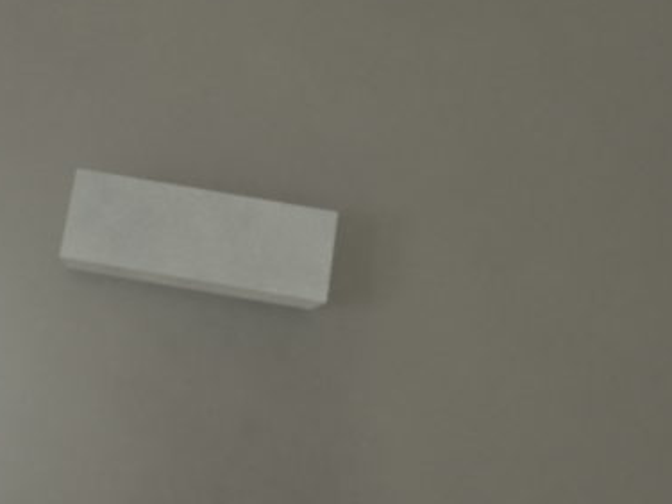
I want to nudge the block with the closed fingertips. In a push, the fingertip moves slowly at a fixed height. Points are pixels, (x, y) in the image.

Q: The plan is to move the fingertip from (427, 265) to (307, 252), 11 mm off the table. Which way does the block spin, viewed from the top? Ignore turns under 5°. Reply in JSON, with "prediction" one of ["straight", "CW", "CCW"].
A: {"prediction": "straight"}
